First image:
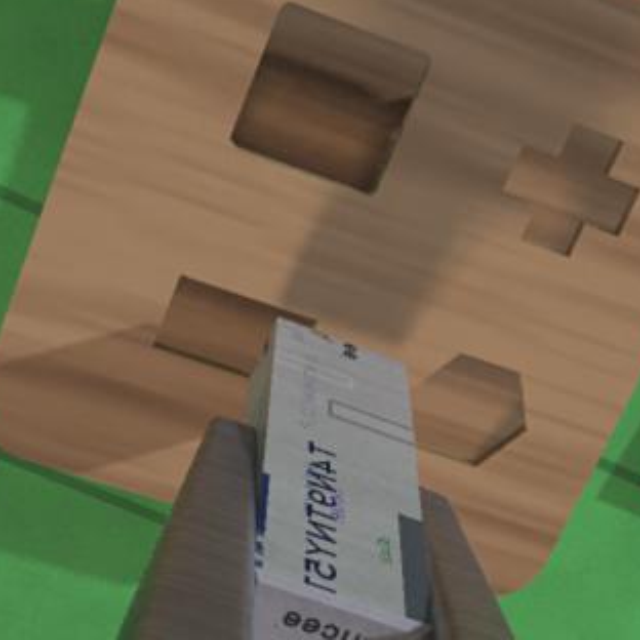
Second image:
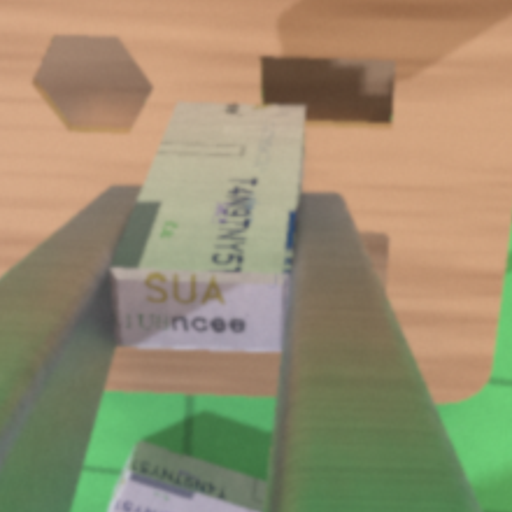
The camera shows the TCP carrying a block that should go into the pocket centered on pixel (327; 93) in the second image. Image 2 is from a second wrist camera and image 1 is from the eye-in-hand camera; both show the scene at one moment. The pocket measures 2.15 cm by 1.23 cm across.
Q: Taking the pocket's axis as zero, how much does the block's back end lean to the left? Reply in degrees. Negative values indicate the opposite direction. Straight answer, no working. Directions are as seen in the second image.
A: -1

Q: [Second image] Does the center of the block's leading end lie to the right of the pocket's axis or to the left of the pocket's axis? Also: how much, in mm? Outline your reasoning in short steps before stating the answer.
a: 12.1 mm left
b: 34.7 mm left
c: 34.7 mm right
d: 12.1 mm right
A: Tip at (242, 133), pocket at (327, 93)
Gap along the axis ≈ 8.1 mm
Pushed straight in, it lands at (248, 109)
Its miss has a component of 74.9 px to the left
Scale that way ≈ 6.18 px/mm
Offset = 74.9 / 6.18 = 12.1 mm
=> a

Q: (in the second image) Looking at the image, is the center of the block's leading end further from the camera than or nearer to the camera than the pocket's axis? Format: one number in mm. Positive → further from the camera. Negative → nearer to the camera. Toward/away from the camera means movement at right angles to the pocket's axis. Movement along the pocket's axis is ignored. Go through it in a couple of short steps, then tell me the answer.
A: The second image: tip at (242, 133), pocket at (327, 93)
The first image: tip at (327, 366), pocket at (235, 333)
Let g be the gap along the axis, d the offset away from the second image's camera, and s the offset to the right in the second image
s ≈ -12.1 mm
In the second image it looks 7.7 mm out along the axis: 0.44 g + 0.89 d + 0.07 s = 7.7
In the first image it looks 4.4 mm out along the axis: 0.43 g - 0.79 d - 0.44 s = 4.4
Solving: g = 8.1 mm, d = 5.6 mm
=> 5.6

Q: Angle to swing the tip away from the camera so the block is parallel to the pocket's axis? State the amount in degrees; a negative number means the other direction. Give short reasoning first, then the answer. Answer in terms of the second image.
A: Tip at (242, 133)
50 mm back along its center line: (202, 304)
If it were straight, that would be at (190, 339)
The difference has a component of 35.2 px nearer to the camera
At about 6.73 px/mm, that's 35.2 / 6.73 = 5.2 mm
Its back end leans asin(5.2 / 50) = 6° that way, so its tip points further from the camera
=> -6
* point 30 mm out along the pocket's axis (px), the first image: (232, 438)
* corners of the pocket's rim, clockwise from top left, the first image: (180, 274), (317, 320), (288, 390), (152, 346)
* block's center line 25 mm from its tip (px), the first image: (326, 474)
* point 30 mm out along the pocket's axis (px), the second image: (316, 191)
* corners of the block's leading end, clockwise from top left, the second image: (184, 105), (299, 109), (298, 160), (186, 156)
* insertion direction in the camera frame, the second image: [0.03, -0.56, 0.83]
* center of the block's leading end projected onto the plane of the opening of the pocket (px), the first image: (324, 341)

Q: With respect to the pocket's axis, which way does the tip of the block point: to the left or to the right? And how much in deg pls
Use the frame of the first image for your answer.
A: 4° right

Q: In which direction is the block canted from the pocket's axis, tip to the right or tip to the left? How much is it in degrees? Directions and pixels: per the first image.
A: 4° right

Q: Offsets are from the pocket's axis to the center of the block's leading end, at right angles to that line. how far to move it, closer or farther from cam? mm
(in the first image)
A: closer, 2.2 mm
